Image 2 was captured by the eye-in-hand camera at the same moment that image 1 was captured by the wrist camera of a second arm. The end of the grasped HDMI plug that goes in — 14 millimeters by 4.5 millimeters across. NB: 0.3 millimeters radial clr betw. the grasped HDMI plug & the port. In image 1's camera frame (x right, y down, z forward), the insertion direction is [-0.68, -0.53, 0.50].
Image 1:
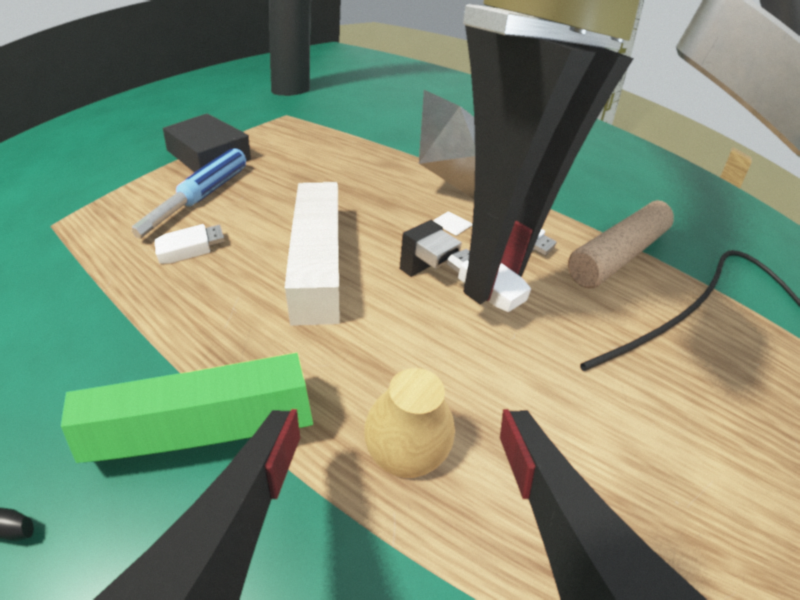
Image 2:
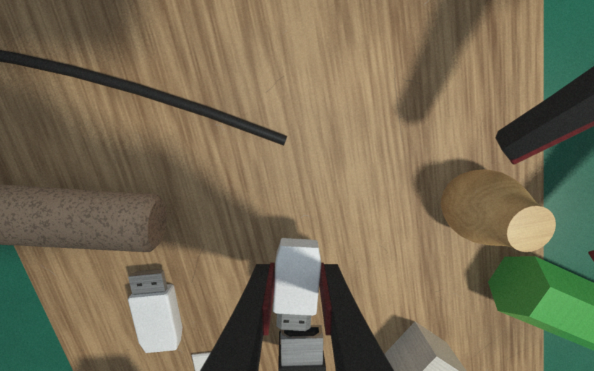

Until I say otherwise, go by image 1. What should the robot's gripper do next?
Swing the grasped HDMI plug's rear end 2° toward the top of the picture and 3° away from the viewer, pivoting on its tip. Turn it 2° anticlockwise, as seen from its rear end. Shift the grasped HDMI plug 2 mm toward the bottom of the picture and 2 mm toward the viewer. Then slide it straight in.
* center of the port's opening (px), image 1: x=448, y=255
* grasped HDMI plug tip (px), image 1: x=457, y=255
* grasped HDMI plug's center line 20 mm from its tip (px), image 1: x=489, y=278
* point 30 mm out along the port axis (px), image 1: x=499, y=289
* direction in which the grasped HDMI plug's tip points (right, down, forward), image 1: [-0.64, -0.56, 0.54]
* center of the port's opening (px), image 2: x=301, y=331
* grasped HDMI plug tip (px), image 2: x=293, y=326
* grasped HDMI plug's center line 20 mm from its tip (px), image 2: x=296, y=283
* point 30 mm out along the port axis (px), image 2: x=301, y=266
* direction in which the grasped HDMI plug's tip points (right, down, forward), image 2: [-0.06, 0.97, 0.24]
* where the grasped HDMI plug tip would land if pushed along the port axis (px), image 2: x=293, y=332
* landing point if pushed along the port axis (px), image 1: x=453, y=252
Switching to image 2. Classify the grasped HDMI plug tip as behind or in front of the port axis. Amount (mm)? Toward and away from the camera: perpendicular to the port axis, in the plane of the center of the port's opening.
0 mm
